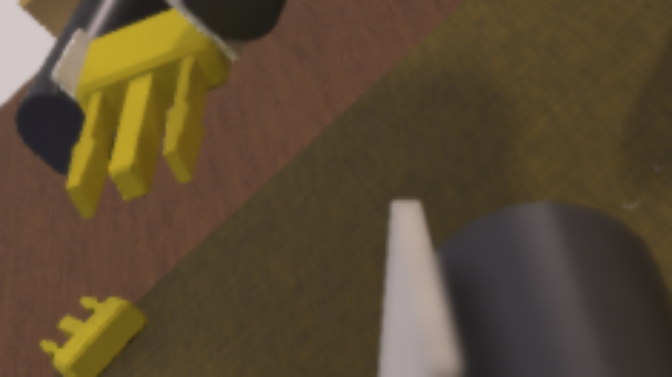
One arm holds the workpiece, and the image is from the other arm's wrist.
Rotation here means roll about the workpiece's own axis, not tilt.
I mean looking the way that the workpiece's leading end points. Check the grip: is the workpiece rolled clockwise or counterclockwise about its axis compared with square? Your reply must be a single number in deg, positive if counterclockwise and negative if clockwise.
+22

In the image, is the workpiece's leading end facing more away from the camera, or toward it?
Toward
